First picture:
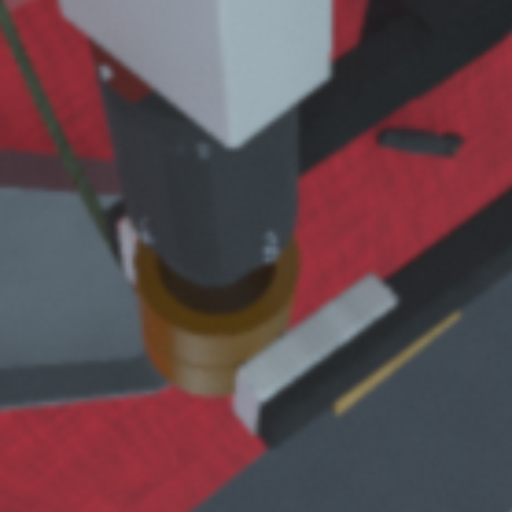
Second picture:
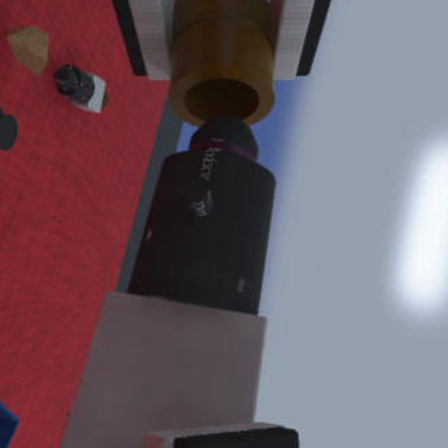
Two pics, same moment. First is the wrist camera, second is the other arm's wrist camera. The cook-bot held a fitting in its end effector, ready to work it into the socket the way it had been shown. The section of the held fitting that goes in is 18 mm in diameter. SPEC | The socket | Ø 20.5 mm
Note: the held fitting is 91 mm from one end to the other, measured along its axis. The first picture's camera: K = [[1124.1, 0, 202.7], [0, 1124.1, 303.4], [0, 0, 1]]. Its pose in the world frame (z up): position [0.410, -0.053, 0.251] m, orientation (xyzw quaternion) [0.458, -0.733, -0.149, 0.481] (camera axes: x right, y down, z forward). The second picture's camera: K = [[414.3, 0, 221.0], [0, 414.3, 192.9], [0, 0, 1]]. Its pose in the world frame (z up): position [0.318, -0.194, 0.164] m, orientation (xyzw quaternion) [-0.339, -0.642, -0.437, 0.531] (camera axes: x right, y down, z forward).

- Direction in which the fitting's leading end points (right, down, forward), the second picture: [0.18, -0.89, 0.42]
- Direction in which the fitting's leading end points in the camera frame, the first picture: [0.07, 0.53, 0.85]
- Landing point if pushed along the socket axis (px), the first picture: (214, 271)
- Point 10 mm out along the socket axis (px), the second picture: (221, 135)
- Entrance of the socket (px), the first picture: (216, 259)
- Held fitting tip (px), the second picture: (227, 130)
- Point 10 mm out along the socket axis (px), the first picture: (217, 233)
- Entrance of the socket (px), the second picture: (221, 102)
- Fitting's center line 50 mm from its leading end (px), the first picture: (189, 25)

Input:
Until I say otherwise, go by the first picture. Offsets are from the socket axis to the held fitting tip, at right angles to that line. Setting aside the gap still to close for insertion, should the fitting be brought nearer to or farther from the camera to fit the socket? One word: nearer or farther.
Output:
farther

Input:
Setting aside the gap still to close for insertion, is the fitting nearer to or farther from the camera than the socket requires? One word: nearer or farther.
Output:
nearer

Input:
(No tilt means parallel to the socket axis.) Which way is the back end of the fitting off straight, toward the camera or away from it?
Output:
Away from the camera, by 9°.

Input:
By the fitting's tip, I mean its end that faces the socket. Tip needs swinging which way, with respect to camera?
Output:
Away from the camera.
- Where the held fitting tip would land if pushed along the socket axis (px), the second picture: (227, 106)
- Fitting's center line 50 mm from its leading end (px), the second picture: (187, 324)
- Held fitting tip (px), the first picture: (215, 252)
